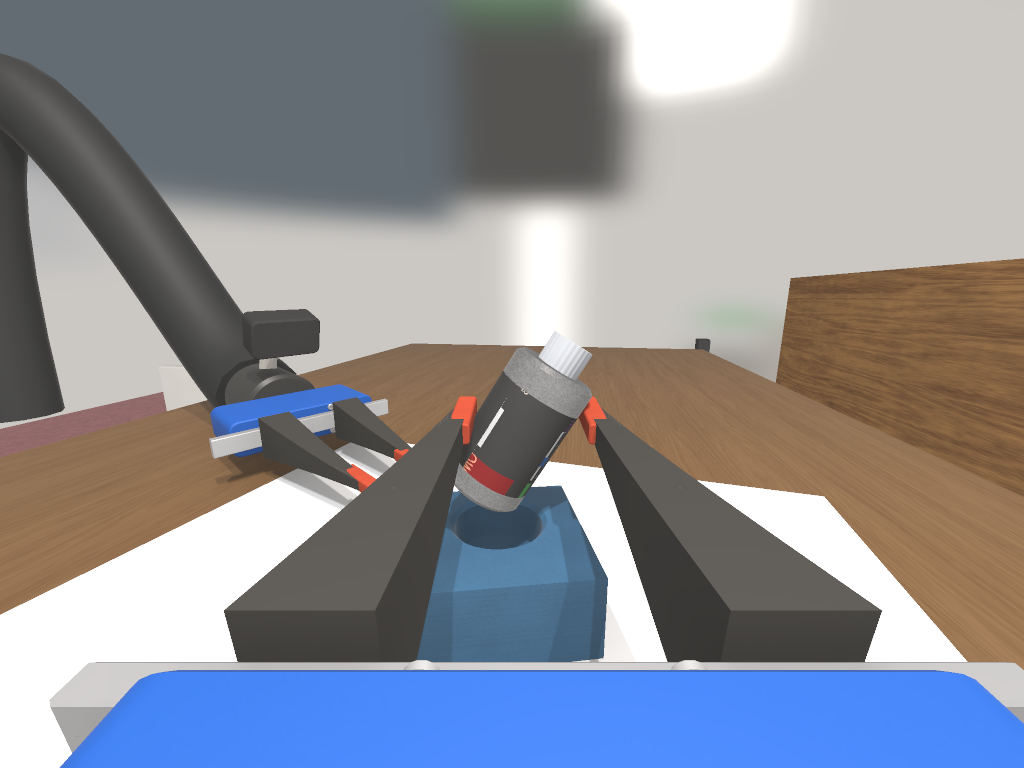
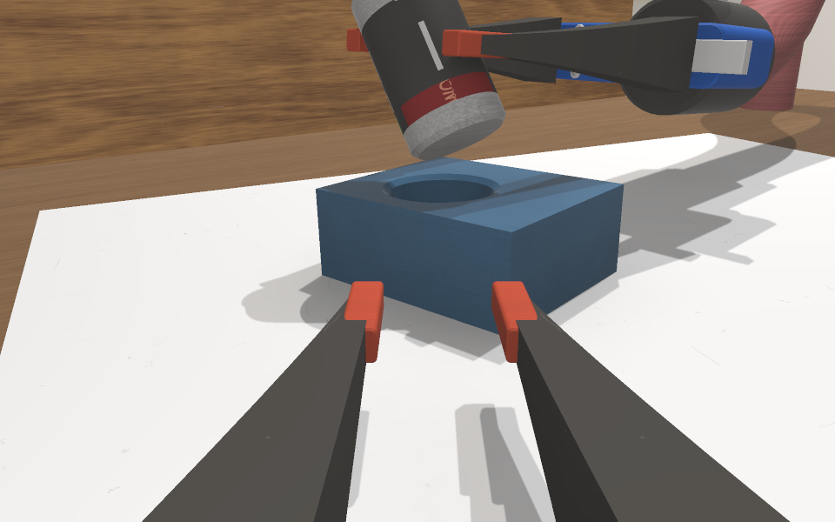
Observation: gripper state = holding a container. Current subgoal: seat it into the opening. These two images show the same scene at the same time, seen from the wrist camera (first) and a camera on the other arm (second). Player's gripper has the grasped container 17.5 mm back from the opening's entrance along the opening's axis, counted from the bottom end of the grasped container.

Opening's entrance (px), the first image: [498, 519]
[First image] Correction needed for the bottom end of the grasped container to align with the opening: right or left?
Right
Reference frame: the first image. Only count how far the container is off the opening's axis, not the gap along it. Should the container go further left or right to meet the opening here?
right
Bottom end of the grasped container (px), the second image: [460, 140]
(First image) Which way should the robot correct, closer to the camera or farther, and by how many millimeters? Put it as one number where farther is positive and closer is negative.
+2.1 mm
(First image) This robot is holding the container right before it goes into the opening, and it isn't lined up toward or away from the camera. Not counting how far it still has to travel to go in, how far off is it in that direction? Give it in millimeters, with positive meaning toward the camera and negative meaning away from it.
+2.1 mm
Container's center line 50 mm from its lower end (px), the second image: [406, 11]
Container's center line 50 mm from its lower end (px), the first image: [543, 389]
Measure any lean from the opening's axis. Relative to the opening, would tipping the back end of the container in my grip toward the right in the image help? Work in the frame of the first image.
No
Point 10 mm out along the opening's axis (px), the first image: [498, 499]
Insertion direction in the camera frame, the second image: [0.02, 0.94, 0.34]
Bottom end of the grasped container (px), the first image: [480, 485]
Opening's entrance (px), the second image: [441, 187]
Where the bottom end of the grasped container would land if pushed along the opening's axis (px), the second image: [460, 189]
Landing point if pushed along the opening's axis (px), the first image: [481, 522]
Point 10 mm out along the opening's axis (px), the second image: [440, 159]
